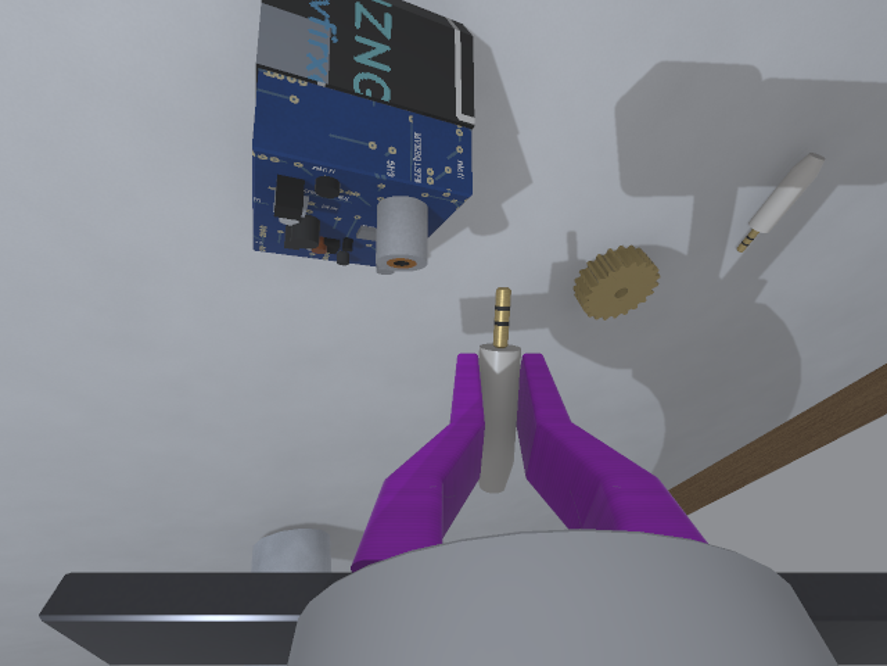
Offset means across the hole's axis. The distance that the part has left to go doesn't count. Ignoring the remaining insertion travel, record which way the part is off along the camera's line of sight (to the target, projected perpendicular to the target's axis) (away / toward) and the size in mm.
Toward, 9 mm

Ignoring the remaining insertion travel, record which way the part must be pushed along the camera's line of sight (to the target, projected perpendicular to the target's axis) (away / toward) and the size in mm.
Away, 9 mm

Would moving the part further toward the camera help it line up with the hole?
No

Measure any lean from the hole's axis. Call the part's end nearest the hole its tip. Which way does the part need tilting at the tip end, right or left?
Left

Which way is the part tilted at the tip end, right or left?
Right

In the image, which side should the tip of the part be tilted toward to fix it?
Left

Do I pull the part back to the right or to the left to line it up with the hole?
left

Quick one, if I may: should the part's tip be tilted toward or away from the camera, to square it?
Away

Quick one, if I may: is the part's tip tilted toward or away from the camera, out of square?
Toward

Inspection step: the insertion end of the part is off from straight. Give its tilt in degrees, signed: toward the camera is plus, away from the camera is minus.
19°
